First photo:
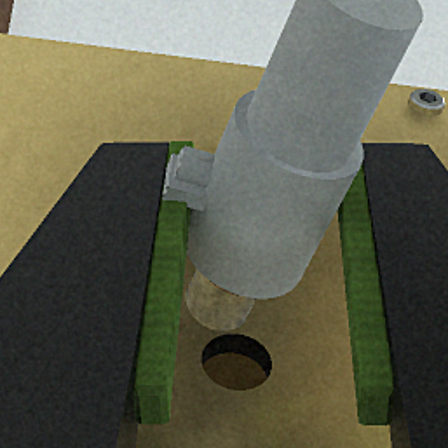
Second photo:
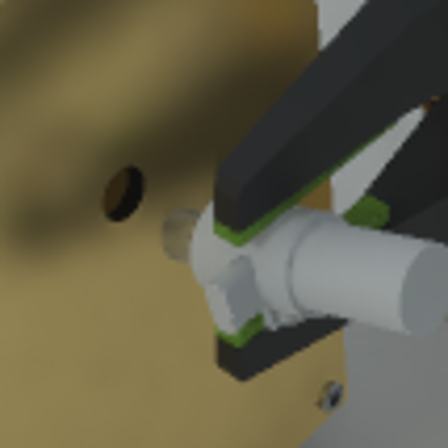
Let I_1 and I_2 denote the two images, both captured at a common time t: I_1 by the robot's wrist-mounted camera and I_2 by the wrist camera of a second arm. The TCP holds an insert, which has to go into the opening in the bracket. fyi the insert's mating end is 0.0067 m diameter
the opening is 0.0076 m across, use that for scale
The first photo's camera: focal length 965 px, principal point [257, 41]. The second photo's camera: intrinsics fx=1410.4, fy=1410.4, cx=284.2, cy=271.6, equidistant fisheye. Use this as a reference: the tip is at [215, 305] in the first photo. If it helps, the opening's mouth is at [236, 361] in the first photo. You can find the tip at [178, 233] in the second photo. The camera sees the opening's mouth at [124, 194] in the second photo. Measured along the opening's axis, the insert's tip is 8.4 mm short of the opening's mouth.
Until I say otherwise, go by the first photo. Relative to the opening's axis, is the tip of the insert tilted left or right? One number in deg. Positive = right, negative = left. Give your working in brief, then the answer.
Tip at [215, 305]
30 mm back along its center line: [327, 73]
If it were straight, that would be at [258, 55]
The difference has a component of 71.4 px right
At about 11.62 px/mm, that's 71.4 / 11.62 = 6.1 mm
Its rear end leans asin(6.1 / 30) = 12° that way, so its tip points left
Final answer: -12
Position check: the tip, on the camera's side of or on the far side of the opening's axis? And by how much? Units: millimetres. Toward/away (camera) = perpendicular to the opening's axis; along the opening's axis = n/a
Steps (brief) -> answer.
The first photo: tip at [215, 305], opening at [236, 361]
The second photo: tip at [178, 233], opening at [124, 194]
Let g be the gap along the axis, d the offset away from the first photo's camera, and s the offset to the right in the first photo
s ≈ -3.2 mm
In the first photo it looks 4.8 mm out along the axis: 0.67 g + 0.75 d + 0.02 s = 4.8
In the second photo it looks 8.3 mm out along the axis: 0.78 g - 0.47 d - 0.42 s = 8.3
Solving: g = 8.3 mm, d = -1.0 mm
Final answer: Camera's side, 1.0 mm
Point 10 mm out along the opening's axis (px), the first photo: [249, 293]
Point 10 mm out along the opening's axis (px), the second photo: [181, 220]
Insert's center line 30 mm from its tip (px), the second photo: [367, 276]
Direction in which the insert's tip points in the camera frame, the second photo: [-0.75, -0.17, 0.64]
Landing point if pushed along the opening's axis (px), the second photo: [131, 212]
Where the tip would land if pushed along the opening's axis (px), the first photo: [206, 362]
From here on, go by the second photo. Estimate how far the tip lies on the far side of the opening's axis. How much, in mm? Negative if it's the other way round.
2.8
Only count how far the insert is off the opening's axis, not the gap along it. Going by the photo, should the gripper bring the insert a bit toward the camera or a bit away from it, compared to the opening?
A bit toward the camera, 2.8 mm.
